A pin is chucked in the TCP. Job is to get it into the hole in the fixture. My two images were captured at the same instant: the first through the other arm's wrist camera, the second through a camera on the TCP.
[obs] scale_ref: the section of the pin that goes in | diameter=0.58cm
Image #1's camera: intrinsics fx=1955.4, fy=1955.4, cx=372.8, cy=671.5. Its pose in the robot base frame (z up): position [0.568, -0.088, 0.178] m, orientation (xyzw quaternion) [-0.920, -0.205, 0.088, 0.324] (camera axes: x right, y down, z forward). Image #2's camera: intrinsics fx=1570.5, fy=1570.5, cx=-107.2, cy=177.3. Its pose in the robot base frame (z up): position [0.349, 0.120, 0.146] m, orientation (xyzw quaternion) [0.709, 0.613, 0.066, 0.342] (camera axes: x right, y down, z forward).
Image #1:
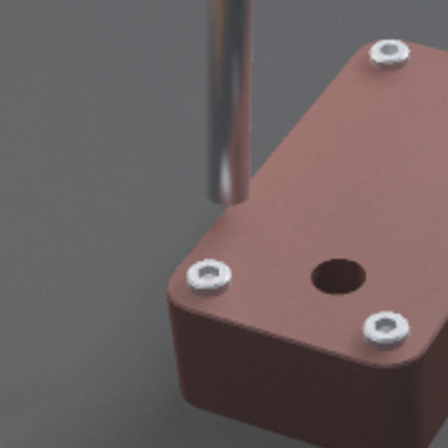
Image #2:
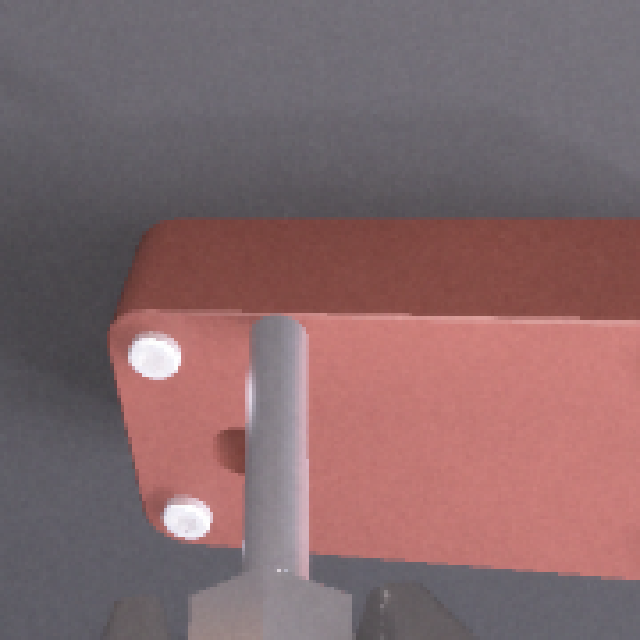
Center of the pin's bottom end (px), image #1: (227, 193)
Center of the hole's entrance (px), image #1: (338, 276)
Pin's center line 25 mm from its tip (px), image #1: (228, 13)
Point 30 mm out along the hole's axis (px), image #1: (327, 71)
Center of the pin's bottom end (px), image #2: (277, 336)
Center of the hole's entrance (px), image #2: (242, 451)
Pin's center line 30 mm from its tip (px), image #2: (275, 563)
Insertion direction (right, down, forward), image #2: [0.33, -0.57, 0.76]
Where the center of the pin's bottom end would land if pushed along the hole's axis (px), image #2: (281, 320)
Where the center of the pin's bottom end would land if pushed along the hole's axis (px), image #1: (229, 209)
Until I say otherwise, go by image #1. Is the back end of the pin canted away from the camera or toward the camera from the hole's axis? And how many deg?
Away, 5 degrees
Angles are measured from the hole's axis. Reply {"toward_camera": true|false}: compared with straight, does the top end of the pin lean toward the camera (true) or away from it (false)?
{"toward_camera": false}
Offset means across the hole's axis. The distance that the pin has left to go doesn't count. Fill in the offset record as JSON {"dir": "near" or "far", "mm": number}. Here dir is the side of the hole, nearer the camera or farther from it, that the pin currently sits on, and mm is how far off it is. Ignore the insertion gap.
{"dir": "far", "mm": 15.3}
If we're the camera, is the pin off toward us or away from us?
away from us
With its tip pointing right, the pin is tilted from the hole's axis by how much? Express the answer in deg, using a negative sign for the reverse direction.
-6
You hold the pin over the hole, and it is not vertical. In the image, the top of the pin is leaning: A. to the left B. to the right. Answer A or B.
B
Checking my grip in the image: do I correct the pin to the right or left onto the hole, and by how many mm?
Right, 13.4 mm
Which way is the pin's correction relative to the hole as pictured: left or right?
Right
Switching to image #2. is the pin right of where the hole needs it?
yes
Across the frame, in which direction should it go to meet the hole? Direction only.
left
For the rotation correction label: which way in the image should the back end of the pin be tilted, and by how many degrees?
Left, 8°
